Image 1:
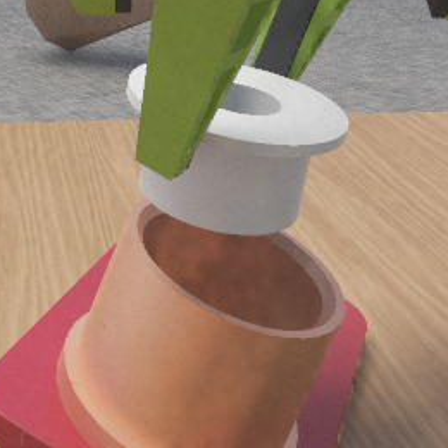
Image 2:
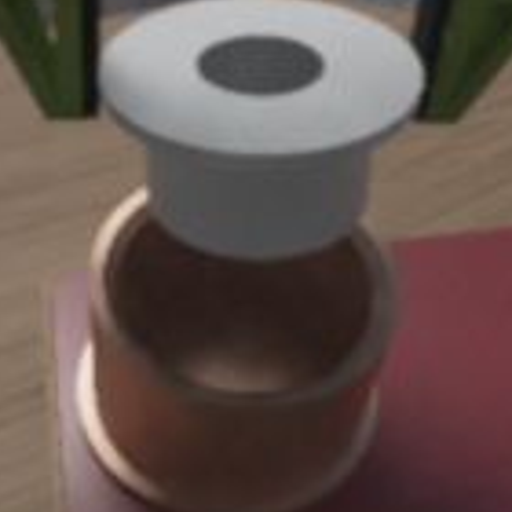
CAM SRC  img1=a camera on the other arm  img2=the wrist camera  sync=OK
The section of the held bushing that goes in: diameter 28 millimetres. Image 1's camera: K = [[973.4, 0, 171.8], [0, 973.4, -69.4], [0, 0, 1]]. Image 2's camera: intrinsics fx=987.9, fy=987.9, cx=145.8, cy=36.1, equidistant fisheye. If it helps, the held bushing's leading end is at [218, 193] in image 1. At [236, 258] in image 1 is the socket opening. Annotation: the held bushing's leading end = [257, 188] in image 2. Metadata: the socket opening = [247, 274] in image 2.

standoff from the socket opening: 8.1 mm
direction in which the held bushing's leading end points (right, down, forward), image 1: [-0.18, 0.97, 0.17]
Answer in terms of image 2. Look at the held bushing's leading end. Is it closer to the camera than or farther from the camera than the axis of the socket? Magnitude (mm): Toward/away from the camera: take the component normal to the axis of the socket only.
farther, 7.5 mm
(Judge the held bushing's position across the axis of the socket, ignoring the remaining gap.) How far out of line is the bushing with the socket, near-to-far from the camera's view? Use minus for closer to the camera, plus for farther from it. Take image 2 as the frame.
+7.5 mm
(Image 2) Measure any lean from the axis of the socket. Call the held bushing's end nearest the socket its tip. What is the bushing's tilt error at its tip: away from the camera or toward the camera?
The tip is off by 9.4° toward the camera.
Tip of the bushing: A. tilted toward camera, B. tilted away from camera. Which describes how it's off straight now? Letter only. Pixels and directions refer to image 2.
A
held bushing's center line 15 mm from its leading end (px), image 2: [260, 83]
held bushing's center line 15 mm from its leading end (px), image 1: [235, 112]
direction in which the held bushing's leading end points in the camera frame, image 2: [0.04, 0.89, 0.45]
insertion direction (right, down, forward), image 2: [-0.03, 0.80, 0.60]
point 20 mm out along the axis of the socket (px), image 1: [281, 156]
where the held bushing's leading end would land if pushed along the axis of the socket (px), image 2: [251, 230]
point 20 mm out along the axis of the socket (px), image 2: [264, 161]
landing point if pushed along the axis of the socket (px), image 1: [201, 234]
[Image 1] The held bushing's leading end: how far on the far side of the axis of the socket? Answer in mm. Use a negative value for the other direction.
2.6
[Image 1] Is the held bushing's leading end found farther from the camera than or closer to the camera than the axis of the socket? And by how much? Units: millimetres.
farther, 2.6 mm
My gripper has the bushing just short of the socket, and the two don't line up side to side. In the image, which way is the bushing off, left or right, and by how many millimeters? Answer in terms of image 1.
Left, 7.1 mm
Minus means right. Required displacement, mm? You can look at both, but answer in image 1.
-7.1 mm
